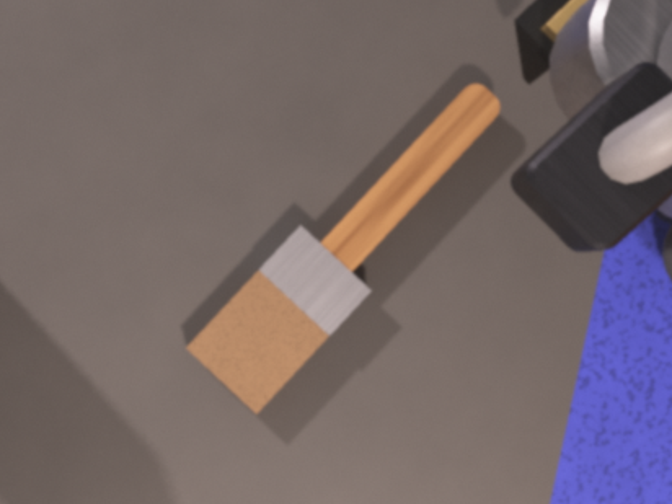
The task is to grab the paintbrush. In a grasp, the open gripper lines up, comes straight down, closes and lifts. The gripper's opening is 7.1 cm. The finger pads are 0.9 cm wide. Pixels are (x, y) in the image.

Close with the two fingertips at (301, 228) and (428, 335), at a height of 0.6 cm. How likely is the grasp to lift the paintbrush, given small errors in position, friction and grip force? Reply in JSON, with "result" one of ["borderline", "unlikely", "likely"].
{"result": "borderline"}
